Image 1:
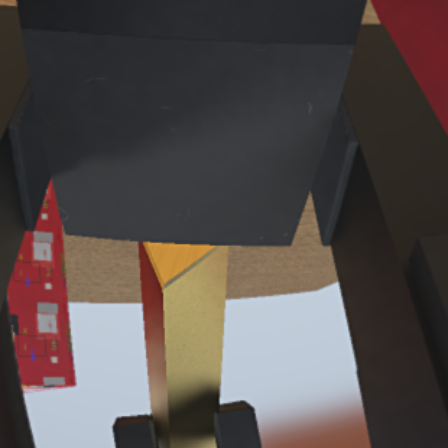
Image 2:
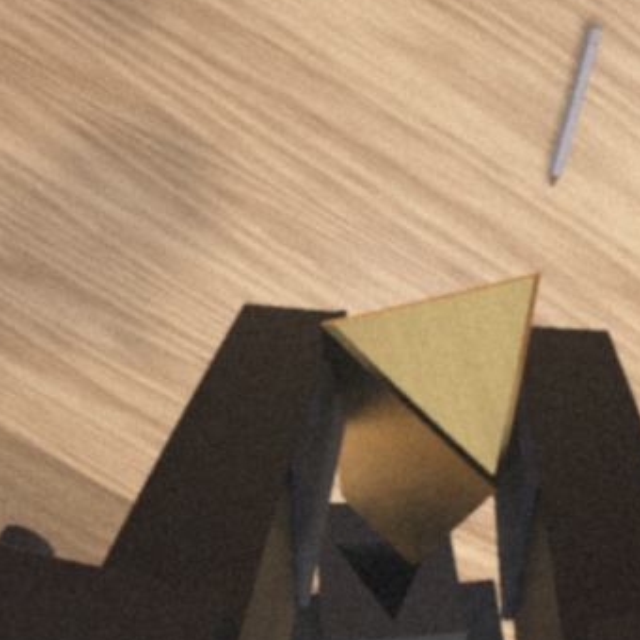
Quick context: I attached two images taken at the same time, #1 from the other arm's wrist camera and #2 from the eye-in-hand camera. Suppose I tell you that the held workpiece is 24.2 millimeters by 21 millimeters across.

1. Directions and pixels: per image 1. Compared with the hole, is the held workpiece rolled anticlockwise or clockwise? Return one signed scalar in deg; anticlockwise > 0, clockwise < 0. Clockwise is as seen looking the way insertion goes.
10.5

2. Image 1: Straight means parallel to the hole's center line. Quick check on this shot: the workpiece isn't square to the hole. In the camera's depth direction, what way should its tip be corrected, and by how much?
Toward the camera, 19.8°

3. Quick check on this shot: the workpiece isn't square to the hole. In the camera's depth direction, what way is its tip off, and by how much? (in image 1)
Away from the camera, 19.8°

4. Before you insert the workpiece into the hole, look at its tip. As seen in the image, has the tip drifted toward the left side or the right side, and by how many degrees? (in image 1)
The left side, 2.5 degrees

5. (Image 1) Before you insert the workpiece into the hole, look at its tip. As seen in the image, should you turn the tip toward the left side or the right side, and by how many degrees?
The right side, 2.5 degrees

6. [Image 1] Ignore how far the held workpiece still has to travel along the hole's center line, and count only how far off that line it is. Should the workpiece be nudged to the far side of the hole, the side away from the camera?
Yes

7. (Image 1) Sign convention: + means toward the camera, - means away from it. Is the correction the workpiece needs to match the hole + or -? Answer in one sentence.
The correction is -.

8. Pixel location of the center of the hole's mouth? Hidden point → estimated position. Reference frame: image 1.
x=182, y=147

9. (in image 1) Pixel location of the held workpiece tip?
x=176, y=250

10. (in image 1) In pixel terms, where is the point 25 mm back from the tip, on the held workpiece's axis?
x=177, y=314

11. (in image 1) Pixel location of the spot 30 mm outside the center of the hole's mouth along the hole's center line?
x=178, y=223

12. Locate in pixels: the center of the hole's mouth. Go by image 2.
x=387, y=566

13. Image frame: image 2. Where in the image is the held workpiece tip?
x=397, y=511

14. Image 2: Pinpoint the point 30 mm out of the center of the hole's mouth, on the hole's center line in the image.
x=392, y=520

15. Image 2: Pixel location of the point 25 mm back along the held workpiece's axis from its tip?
x=402, y=496

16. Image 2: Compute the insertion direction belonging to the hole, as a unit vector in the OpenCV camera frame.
[-0.11, 0.76, 0.64]

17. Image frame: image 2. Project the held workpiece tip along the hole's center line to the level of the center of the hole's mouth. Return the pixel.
x=389, y=574

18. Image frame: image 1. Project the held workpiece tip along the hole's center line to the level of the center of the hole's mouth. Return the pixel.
x=180, y=157
